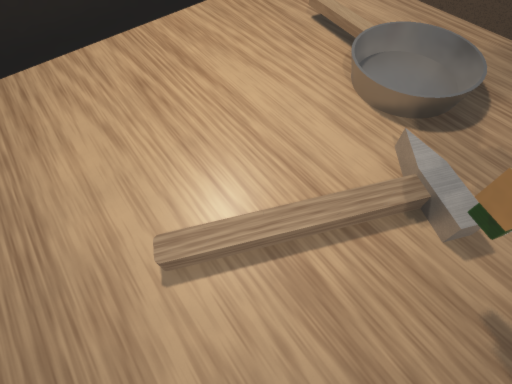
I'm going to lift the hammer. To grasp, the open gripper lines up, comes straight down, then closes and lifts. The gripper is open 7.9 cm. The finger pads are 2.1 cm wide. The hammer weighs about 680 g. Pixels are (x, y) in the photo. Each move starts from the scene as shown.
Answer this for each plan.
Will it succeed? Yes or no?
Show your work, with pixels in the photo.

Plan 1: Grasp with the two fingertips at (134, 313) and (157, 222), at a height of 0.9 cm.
Way in: clear.
The fingers overlap it by 1.3 cm from their tips.
They only catch its edge, so the first finger pushes it aside.
Answer: No

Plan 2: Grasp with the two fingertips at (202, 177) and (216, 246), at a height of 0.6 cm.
Way in: a finger hits the hammer at (201, 243).
Answer: No
